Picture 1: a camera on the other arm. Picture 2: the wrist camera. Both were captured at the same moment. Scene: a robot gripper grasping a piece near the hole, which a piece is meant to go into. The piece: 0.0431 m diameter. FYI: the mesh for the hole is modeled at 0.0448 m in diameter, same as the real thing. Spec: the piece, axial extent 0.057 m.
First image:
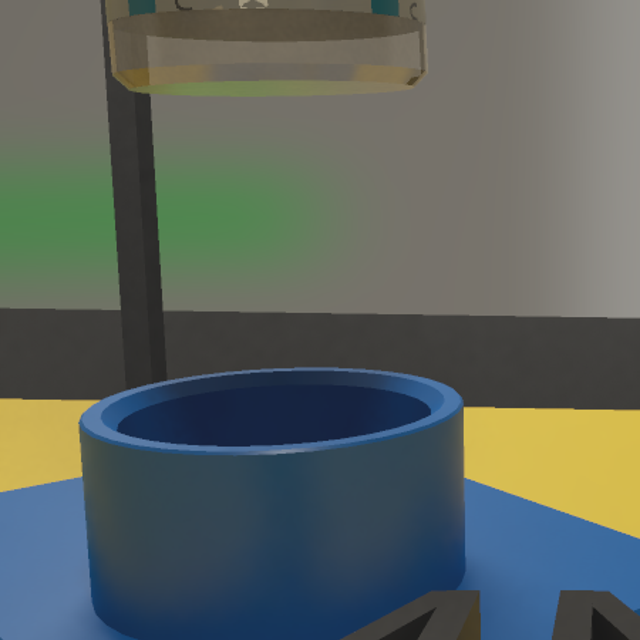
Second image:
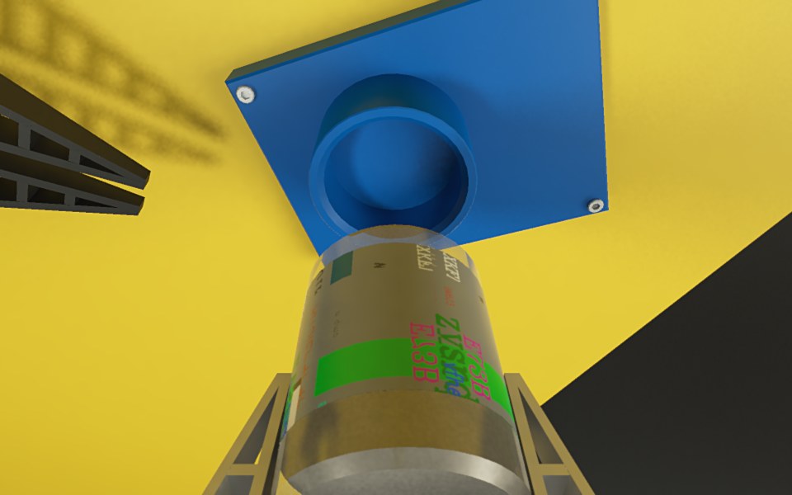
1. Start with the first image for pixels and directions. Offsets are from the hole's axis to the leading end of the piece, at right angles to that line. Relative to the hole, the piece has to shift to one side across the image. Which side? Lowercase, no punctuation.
left

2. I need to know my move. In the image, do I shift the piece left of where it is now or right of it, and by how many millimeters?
Left of it, 1.4 mm

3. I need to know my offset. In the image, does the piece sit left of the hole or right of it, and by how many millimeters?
Right of it, 1.4 mm

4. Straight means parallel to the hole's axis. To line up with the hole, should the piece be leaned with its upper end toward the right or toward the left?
Its upper end should be leaned toward the right.

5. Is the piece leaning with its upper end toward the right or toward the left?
Its upper end is leaning toward the left.

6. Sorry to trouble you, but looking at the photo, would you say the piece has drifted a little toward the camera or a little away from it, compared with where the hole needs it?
away
